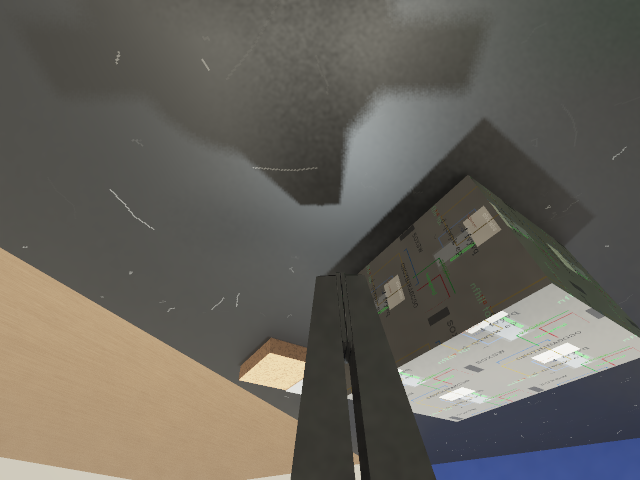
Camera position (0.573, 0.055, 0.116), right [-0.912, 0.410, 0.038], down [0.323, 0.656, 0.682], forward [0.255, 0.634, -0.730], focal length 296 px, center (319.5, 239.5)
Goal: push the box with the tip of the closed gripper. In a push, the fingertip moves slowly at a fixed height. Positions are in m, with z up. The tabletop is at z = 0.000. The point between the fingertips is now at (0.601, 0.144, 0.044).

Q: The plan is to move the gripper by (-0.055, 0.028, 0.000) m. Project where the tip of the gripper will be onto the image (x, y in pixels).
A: (490, 286)

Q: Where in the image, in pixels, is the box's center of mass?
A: (461, 316)

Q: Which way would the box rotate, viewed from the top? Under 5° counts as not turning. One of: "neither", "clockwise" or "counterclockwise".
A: clockwise

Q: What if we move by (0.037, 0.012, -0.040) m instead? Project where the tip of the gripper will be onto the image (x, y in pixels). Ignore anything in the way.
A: (277, 258)

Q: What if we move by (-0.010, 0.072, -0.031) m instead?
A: (392, 306)
